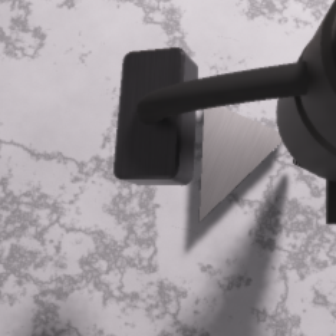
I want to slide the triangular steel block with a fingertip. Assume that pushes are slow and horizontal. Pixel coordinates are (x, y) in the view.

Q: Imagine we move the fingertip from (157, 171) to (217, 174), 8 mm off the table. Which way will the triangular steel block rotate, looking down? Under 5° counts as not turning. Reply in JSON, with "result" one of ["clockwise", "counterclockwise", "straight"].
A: {"result": "counterclockwise"}
